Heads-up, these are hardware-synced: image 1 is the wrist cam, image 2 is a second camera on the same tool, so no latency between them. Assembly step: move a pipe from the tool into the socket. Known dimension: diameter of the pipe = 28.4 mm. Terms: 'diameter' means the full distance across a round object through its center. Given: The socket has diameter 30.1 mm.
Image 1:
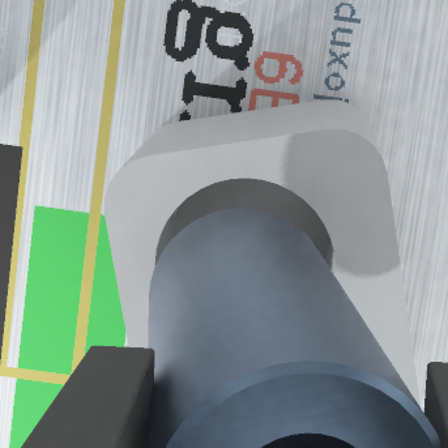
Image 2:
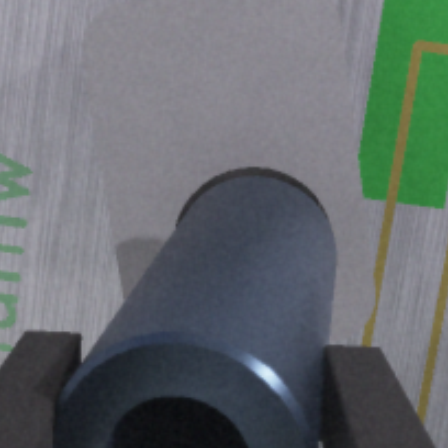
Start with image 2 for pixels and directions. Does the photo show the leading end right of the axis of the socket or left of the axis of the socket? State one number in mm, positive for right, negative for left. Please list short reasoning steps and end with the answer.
Leading end at (255, 255), socket at (253, 245)
Gap along the axis ≈ 12.1 mm
Pushed straight in, it lands at (253, 237)
Its miss has a component of 0.3 px right
Scale that way ≈ 5.34 px/mm
Offset = 0.3 / 5.34 = 0.1 mm
So: 0.1
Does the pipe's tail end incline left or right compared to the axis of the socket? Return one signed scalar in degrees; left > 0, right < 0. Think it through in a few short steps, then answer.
Leading end at (255, 255)
50 mm back along its center line: (212, 371)
If it were straight, that would be at (269, 362)
The difference has a component of 56.6 px left
At about 7.97 px/mm, that's 56.6 / 7.97 = 7.1 mm
Its tail end leans asin(7.1 / 50) = 8° that way, so its leading end points right
So: 8
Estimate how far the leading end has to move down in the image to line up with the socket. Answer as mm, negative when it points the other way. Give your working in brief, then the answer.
Leading end at (255, 255), socket at (253, 245)
Gap along the axis ≈ 12.1 mm
Pushed straight in, it lands at (253, 237)
Its miss has a component of 8.0 px up in the image
Scale that way ≈ 5.19 px/mm
Offset = 8.0 / 5.19 = 1.5 mm
So: 1.5
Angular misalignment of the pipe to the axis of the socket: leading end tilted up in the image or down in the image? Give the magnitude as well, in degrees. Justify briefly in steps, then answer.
Leading end at (255, 255)
50 mm back along its center line: (212, 371)
If it were straight, that would be at (269, 362)
The difference has a component of 11.0 px down in the image
At about 7.59 px/mm, that's 11.0 / 7.59 = 1.4 mm
Its tail end leans asin(1.4 / 50) = 2° that way, so its leading end points up in the image
So: Up, 2°
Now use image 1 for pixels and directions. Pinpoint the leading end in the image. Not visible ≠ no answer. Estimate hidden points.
(240, 297)
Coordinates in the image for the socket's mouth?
(245, 266)
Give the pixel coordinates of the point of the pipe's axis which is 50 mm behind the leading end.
(275, 416)
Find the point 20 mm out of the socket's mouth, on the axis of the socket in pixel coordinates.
(237, 303)
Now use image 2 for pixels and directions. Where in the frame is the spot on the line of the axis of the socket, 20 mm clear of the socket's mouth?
(256, 276)
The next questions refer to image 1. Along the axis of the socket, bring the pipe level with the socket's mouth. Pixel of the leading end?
(244, 275)
